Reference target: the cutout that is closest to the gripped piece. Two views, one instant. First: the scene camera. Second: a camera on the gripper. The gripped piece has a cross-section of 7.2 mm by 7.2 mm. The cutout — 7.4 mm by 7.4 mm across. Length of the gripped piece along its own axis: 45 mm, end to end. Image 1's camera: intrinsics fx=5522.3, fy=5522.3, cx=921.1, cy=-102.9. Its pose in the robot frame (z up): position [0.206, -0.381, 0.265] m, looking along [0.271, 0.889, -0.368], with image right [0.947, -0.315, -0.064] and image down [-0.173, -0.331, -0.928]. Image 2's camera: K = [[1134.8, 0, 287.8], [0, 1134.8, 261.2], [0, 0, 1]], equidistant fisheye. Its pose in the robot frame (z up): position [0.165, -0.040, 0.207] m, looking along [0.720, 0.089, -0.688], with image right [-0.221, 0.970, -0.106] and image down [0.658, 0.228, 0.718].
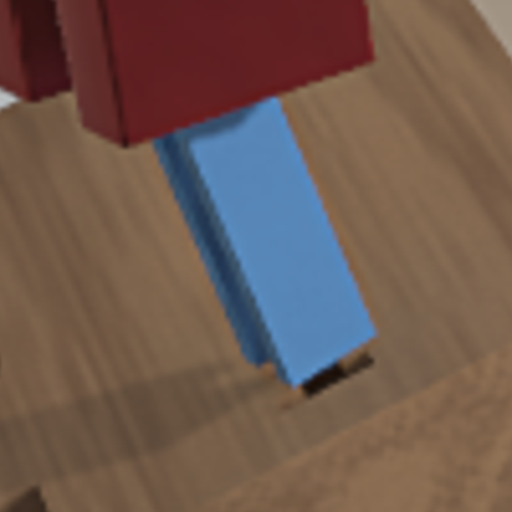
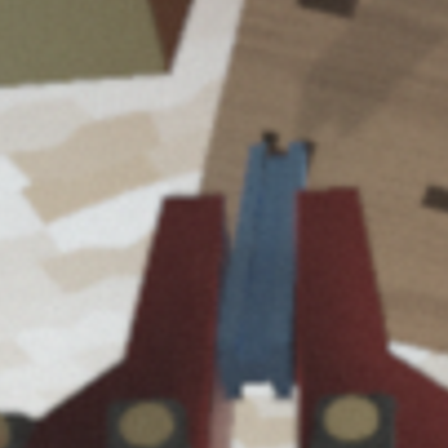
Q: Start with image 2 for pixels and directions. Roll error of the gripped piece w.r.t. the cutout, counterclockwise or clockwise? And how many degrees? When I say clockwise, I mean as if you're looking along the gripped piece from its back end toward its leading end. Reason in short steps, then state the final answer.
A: Across its leading end, its midline runs from [251, 167] to [305, 166]
Matched to the cutout, that would run from [252, 160] to [304, 173]
So it's rolled about 17° counterclockwise
So: Counterclockwise, 17 degrees
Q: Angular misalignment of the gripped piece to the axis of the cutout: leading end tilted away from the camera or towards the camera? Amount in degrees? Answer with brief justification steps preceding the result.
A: Leading end at [278, 166]
30 mm back along its center line: [264, 291]
If it were straight, that would be at [267, 276]
The difference has a component of 14.7 px away from the camera
At about 7.92 px/mm, that's 14.7 / 7.92 = 1.9 mm
Its back end leans asin(1.9 / 30) = 4° that way, so its leading end points towards the camera
So: Towards, 4 degrees
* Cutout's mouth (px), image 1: [316, 366]
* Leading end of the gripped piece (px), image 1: [310, 347]
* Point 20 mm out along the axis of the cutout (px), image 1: [199, 138]
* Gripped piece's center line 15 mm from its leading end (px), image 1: [235, 170]
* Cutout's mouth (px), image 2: [284, 160]
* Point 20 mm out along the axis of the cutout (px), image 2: [278, 227]
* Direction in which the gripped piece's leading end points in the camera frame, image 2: [0.04, -0.53, 0.85]
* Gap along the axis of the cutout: 1.9 mm
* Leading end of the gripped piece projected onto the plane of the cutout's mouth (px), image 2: [279, 161]
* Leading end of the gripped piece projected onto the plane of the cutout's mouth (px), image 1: [321, 368]
